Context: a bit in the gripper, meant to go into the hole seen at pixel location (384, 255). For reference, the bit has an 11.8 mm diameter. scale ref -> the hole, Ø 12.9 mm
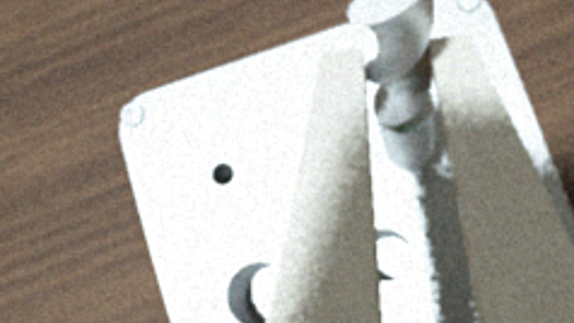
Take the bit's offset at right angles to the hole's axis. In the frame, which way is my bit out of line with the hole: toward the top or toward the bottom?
top
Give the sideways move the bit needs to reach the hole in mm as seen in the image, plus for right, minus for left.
-6 mm
